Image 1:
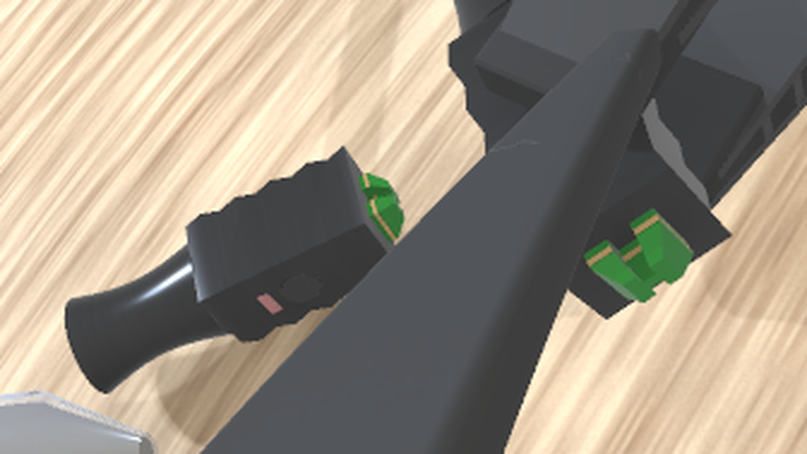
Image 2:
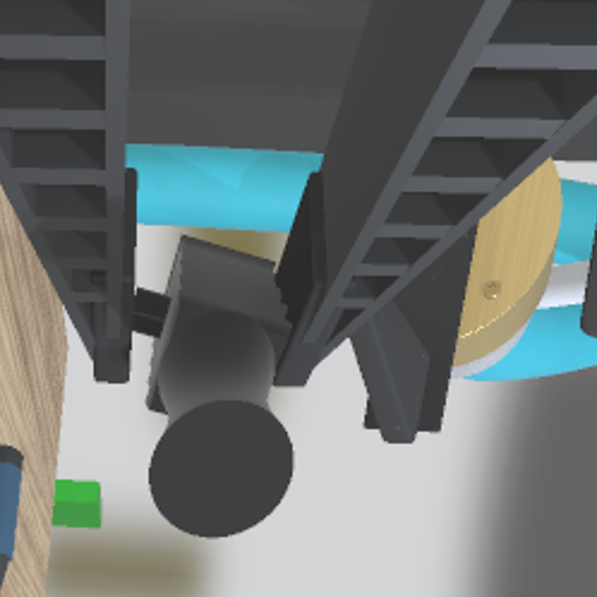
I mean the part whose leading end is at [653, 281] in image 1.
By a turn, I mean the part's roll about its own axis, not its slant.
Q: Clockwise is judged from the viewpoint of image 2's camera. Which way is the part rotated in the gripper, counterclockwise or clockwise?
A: Clockwise

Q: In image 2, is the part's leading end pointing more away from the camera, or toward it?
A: Away
